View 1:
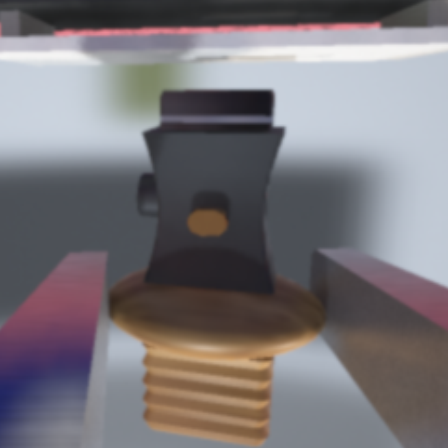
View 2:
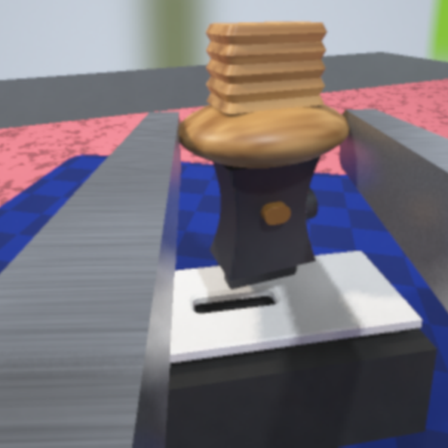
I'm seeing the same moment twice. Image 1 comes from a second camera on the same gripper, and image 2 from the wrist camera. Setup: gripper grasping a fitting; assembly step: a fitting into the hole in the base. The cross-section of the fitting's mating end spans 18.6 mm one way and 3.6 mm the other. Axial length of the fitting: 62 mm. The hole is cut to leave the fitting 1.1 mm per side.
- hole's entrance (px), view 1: [260, 57]
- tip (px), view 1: [216, 89]
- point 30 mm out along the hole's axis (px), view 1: [251, 238]
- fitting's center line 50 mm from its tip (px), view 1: [209, 361]
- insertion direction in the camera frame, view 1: [-0.01, -0.97, -0.25]
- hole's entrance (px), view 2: [234, 299]
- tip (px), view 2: [261, 277]
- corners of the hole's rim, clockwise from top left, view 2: [191, 296], [271, 286], [279, 302], [194, 312]
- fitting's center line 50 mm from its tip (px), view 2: [264, 78]
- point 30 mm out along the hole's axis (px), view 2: [235, 187]
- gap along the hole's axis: 5 mm
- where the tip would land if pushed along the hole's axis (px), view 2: [260, 295]
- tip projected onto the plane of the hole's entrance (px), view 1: [217, 57]
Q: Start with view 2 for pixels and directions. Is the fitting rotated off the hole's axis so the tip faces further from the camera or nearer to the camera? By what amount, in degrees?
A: nearer, 1 degree
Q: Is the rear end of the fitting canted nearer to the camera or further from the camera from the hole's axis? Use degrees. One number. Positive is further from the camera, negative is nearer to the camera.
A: 1
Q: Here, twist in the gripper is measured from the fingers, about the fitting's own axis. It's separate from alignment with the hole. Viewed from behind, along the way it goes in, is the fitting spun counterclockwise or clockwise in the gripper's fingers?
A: counterclockwise
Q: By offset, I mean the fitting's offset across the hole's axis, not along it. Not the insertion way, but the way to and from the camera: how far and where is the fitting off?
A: 2 mm too far from the camera
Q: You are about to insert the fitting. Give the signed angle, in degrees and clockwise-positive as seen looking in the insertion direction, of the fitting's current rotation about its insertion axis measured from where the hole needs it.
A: -9°
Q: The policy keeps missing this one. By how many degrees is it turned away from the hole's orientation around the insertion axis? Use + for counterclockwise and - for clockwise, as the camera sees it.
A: 9°
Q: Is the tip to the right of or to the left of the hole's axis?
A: right
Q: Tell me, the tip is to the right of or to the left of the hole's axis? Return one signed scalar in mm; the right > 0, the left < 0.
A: 6
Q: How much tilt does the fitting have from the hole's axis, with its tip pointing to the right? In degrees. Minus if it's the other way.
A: 0
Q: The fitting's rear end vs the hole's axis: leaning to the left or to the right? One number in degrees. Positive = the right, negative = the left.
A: 0
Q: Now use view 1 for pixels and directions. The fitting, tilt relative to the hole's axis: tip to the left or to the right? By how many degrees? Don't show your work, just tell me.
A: 0 degrees
